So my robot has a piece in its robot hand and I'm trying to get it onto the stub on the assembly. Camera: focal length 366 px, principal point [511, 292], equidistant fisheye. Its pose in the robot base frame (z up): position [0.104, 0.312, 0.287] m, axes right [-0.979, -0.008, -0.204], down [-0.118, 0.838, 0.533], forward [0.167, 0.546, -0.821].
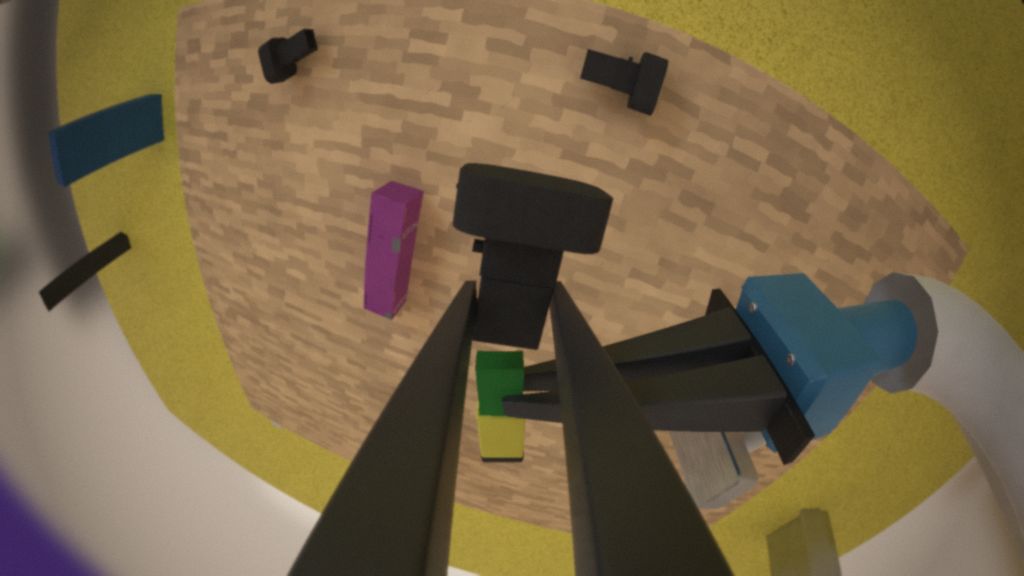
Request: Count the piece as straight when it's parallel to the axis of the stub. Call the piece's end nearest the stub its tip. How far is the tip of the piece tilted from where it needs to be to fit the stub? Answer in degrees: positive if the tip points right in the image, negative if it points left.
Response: -10°
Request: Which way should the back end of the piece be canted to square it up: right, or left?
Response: It should be canted left.
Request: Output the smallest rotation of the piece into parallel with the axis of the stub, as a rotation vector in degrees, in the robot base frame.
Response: [-11, 0, 8]
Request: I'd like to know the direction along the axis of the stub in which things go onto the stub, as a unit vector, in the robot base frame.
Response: [0.00, 1.00, -0.03]
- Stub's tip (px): [499, 359]
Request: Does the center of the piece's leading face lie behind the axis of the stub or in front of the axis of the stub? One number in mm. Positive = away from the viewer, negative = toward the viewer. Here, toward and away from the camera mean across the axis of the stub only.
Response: 1
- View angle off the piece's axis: 58 deg
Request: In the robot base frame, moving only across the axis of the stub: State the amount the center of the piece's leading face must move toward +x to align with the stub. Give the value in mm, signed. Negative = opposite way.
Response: 2
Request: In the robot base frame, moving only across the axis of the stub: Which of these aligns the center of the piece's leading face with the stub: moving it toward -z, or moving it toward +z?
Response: +z
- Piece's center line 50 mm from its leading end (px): [534, 189]
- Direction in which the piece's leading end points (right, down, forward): [-0.17, 0.89, 0.43]
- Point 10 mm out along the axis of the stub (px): [499, 339]
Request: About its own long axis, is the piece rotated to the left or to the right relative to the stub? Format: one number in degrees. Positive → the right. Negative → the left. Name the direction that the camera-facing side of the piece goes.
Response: -1
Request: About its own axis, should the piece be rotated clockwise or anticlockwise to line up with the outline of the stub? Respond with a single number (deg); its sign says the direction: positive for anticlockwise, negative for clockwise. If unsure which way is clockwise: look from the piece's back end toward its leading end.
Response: 1
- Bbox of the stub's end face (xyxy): [474, 350, 524, 369]
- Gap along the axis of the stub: 12 mm
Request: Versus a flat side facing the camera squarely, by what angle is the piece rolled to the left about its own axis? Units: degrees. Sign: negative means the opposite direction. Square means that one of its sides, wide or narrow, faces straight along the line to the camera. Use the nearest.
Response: -6
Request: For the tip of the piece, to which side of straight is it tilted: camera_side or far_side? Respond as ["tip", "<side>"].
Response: ["tip", "camera_side"]
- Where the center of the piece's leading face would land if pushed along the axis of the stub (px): [505, 358]
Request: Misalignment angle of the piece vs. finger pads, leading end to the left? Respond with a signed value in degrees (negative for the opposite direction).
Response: 10
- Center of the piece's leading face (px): [505, 334]
